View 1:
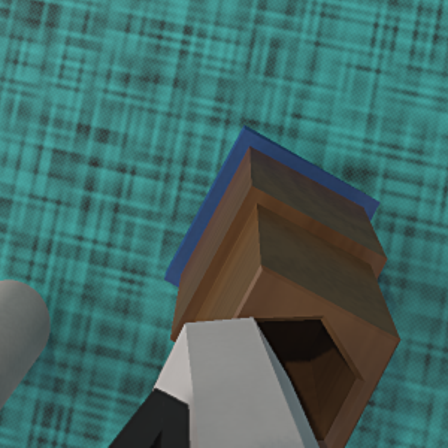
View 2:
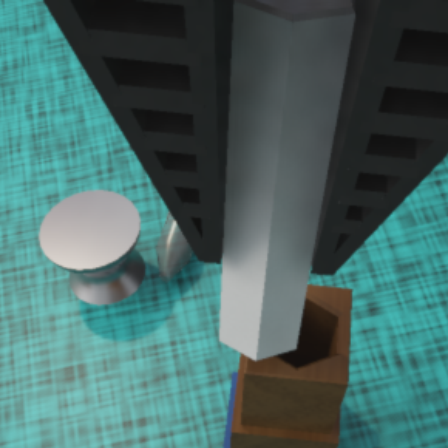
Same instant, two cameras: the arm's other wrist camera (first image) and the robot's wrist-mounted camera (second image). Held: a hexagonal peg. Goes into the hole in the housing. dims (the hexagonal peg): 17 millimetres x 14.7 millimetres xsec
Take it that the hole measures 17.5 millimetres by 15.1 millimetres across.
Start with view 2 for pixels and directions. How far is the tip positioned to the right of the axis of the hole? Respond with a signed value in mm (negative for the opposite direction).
-8
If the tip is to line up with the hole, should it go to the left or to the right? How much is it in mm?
right, 8 mm
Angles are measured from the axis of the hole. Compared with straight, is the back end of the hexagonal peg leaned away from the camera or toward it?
Away from the camera
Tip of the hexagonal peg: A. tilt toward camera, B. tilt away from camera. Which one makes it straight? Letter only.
B
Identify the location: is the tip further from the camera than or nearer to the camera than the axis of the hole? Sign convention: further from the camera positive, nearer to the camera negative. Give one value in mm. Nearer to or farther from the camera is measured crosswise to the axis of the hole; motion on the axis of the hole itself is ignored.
-3
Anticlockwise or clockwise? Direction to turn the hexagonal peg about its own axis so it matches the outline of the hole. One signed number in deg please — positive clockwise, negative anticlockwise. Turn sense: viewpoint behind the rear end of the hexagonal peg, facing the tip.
0
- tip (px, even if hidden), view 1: [220, 383]
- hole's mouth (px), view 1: [288, 384]
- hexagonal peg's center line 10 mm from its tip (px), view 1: [228, 419]
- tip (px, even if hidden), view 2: [259, 331]
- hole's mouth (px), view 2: [300, 328]
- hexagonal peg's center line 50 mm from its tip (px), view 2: [289, 50]
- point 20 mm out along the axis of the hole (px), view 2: [313, 260]
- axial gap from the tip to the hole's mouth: 2 mm
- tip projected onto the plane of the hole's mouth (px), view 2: [258, 336]
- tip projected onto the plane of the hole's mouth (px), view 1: [221, 375]
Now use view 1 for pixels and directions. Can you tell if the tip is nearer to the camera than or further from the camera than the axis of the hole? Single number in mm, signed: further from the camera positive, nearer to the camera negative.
-2
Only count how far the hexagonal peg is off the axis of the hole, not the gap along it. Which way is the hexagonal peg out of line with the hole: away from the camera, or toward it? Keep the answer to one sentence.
It is out of line toward the camera.
